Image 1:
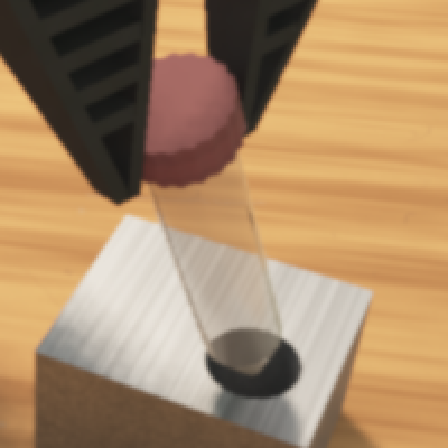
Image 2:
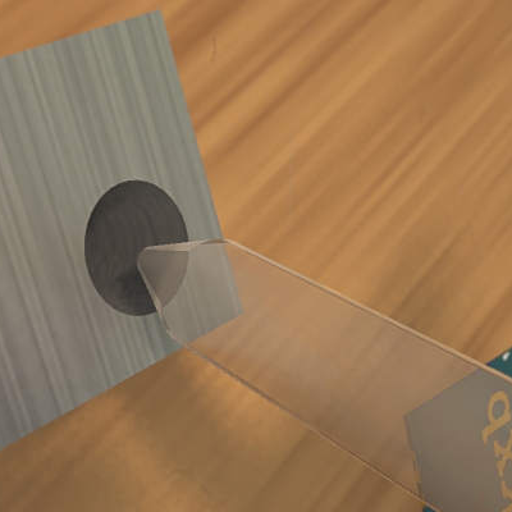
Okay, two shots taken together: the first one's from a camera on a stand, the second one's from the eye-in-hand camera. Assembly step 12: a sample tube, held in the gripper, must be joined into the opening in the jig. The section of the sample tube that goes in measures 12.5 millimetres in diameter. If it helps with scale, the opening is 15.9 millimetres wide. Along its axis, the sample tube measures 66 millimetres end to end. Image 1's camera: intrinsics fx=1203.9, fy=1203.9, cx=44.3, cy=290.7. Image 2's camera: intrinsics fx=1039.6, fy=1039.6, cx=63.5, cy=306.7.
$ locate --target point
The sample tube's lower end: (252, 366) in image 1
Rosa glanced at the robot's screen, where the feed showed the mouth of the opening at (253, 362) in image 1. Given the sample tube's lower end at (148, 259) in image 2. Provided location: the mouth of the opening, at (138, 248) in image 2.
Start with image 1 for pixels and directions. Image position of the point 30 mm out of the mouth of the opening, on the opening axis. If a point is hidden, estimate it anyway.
(277, 223)

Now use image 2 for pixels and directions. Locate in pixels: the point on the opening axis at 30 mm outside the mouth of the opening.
(345, 237)

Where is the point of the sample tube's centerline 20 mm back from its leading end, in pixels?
(261, 323)

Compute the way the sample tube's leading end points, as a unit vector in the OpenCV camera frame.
[-0.52, -0.37, 0.78]

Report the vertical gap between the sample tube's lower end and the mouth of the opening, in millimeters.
1

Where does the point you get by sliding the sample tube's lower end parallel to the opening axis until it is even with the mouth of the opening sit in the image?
(144, 259)

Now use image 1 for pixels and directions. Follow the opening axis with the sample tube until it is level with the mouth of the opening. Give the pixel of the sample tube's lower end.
(251, 369)

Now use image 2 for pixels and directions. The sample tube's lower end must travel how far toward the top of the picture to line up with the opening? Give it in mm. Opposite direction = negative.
1

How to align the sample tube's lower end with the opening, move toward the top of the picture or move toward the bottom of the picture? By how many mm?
1 mm up

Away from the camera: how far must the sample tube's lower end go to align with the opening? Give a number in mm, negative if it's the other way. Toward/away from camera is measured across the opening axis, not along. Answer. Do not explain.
-1

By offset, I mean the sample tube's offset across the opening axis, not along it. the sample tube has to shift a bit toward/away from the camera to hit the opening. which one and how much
toward, 1 mm

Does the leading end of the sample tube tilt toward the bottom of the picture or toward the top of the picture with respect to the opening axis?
Up

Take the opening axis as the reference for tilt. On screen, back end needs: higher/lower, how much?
Higher, 20.5°

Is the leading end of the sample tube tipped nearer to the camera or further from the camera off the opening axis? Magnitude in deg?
3.5° further

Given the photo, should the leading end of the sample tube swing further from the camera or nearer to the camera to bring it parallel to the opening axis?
Nearer
